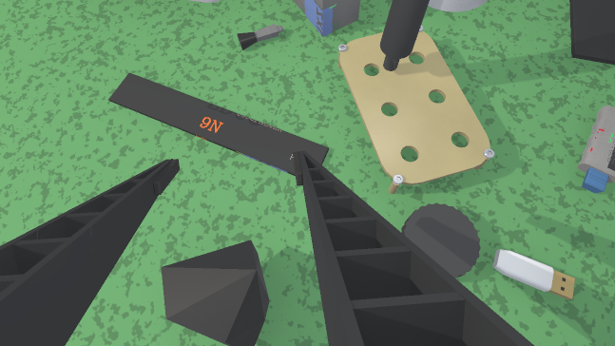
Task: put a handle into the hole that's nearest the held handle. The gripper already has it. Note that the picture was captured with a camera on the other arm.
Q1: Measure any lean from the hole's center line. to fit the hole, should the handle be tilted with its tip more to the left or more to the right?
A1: right

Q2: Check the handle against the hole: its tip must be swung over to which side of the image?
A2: Right

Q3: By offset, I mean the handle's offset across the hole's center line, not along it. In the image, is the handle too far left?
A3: No

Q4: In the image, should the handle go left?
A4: Yes

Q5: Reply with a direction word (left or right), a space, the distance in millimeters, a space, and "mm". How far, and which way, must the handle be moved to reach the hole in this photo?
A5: left 11.8 mm
